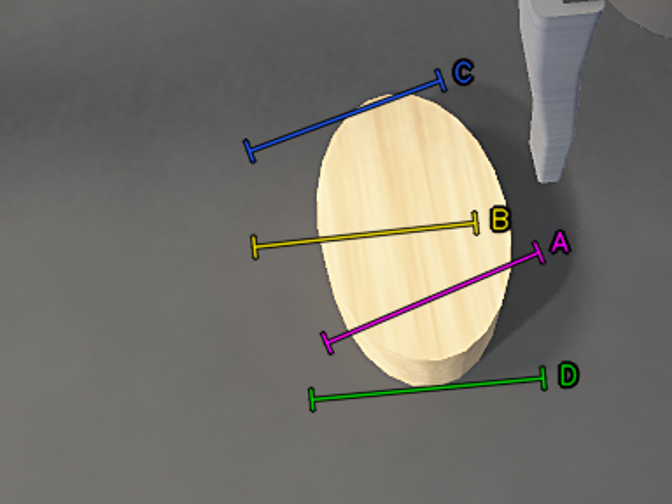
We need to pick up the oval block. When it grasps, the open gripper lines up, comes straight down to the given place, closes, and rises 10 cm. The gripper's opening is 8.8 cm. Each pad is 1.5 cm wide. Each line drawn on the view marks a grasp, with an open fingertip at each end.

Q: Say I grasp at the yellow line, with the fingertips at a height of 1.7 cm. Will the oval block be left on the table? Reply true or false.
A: true
